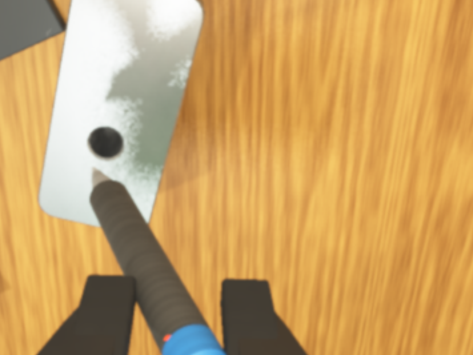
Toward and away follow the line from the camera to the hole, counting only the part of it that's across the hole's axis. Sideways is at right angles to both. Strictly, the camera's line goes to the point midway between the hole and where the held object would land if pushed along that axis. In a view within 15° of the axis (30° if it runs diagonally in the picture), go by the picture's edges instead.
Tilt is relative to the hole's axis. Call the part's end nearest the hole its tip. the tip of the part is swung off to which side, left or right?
left
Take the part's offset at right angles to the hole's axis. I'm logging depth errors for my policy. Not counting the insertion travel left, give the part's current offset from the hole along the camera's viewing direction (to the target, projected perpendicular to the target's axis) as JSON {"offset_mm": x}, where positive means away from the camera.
{"offset_mm": -6}
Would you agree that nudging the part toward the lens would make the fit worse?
Yes
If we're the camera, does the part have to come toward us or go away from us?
away from us
